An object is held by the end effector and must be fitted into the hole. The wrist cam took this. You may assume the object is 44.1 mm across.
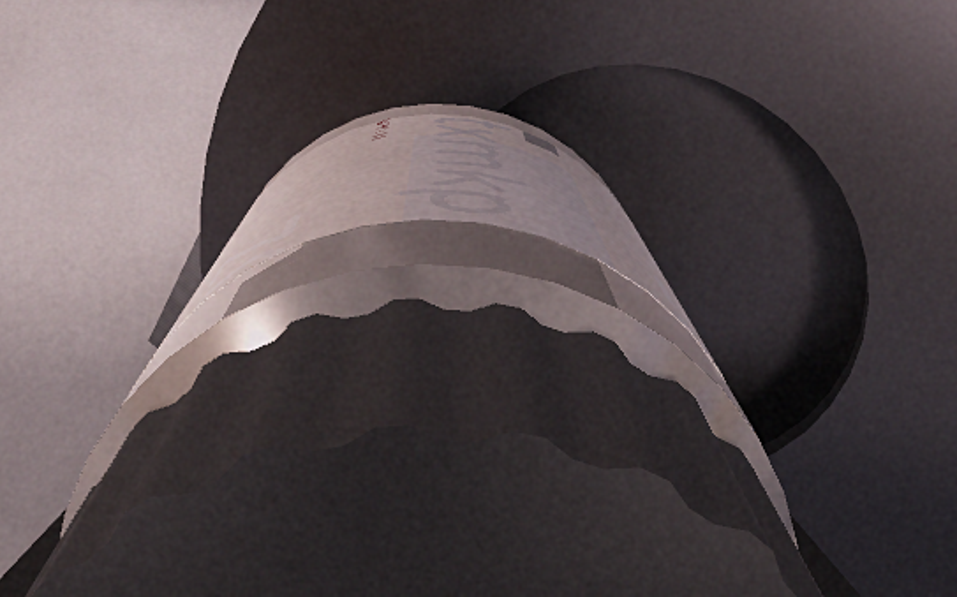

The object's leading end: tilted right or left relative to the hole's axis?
Left
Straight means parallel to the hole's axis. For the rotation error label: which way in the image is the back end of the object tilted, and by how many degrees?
Right, 21°
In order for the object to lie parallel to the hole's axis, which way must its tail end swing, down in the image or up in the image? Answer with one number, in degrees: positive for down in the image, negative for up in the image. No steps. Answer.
-1
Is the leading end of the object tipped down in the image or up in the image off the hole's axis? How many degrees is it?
Up, 1 degree
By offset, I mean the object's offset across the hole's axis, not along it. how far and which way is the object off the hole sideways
19.1 mm left
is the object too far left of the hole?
yes
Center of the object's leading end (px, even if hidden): (437, 301)
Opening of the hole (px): (634, 276)
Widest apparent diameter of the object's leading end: 374 px
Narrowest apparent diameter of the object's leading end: 350 px
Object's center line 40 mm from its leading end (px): (431, 571)
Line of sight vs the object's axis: 24 degrees
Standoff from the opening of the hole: 10.8 mm
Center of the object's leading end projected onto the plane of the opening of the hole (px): (470, 266)
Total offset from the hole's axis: 19.2 mm
